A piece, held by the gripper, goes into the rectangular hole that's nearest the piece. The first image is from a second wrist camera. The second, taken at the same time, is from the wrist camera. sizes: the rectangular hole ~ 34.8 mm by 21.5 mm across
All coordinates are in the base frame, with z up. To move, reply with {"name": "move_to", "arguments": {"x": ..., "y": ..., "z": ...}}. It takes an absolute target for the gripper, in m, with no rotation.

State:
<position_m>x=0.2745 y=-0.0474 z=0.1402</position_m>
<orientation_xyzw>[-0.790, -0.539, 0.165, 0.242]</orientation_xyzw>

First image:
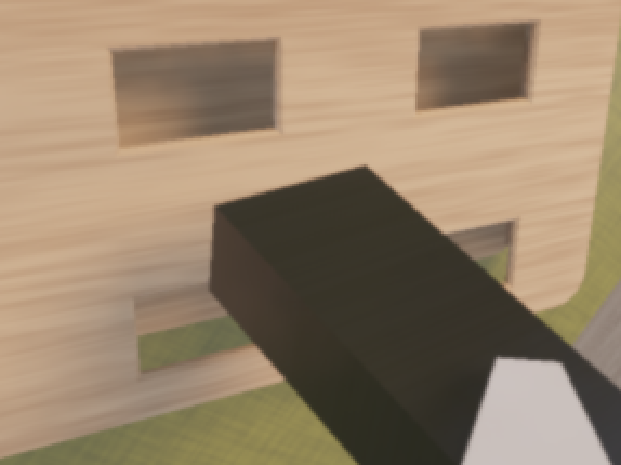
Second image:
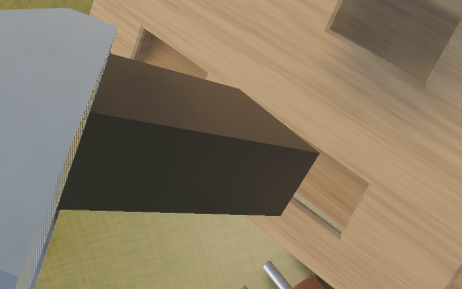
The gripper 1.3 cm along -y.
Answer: {"name": "move_to", "arguments": {"x": 0.2745, "y": -0.0604, "z": 0.1402}}
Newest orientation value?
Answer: [-0.790, -0.539, 0.165, 0.242]
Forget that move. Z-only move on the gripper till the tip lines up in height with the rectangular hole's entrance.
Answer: {"name": "move_to", "arguments": {"x": 0.2745, "y": -0.0474, "z": 0.1057}}
